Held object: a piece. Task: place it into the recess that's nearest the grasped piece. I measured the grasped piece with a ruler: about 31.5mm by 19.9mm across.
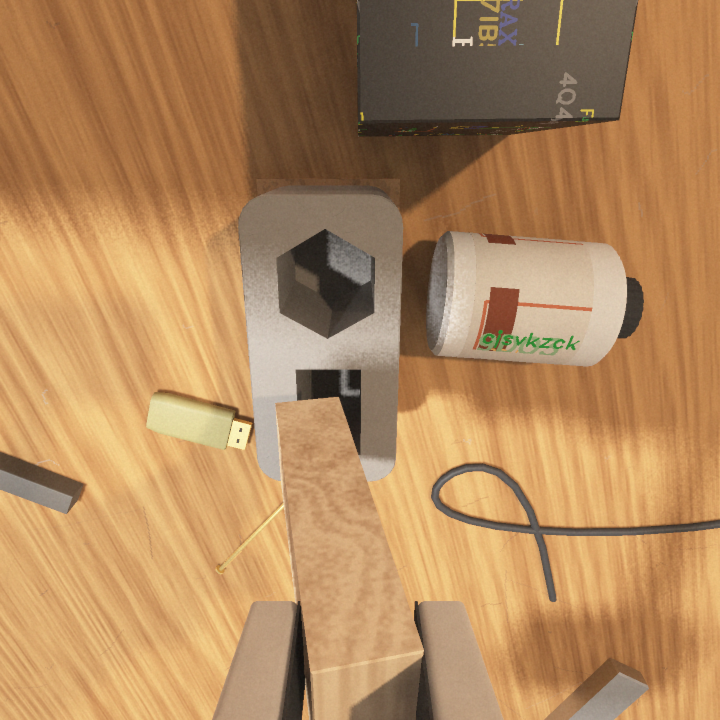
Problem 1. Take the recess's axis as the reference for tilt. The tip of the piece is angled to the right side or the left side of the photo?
It is angled to the left side.
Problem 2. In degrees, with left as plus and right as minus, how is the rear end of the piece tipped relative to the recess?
-12.5°
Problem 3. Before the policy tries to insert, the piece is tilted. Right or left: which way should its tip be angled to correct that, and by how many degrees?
Right, 12.5 degrees
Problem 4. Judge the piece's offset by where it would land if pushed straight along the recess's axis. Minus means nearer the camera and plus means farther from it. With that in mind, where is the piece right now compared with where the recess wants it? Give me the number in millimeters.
+1.0 mm
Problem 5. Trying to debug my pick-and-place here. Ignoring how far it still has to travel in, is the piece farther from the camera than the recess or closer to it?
Farther
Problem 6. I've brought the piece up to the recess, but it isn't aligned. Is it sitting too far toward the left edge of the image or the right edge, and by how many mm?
The left edge, 5.7 mm
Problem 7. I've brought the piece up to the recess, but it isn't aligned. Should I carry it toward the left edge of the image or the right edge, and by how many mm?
The right edge, 5.7 mm
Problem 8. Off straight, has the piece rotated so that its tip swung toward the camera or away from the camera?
Toward the camera
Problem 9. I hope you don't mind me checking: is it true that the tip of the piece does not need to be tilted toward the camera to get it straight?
Yes
